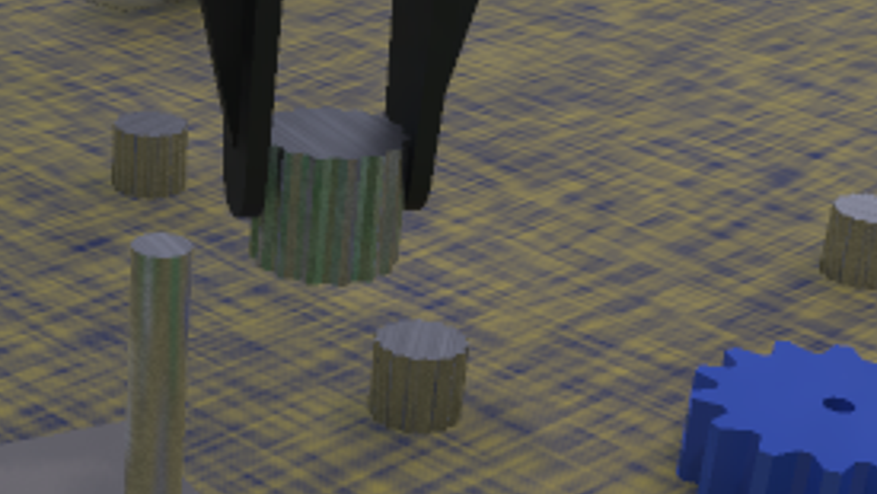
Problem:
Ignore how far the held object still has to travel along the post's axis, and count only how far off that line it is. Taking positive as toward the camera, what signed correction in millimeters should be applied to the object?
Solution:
-8.0 mm
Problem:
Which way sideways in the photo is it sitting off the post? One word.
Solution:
right
